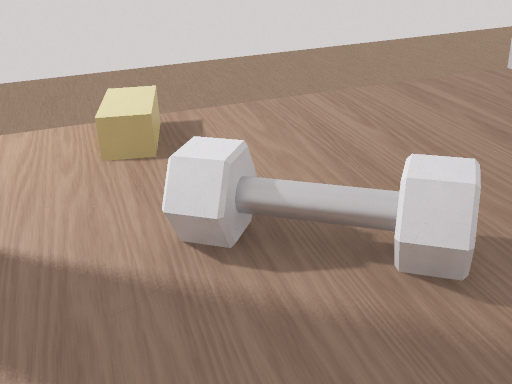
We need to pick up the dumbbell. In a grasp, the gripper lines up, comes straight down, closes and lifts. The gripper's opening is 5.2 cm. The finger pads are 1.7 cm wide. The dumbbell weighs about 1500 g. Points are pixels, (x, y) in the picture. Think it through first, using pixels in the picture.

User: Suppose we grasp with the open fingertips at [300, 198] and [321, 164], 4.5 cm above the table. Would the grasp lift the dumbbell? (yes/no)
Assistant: Way in: clear.
Between the pads: nothing. They close 0.2 cm short of it.
Answer: no
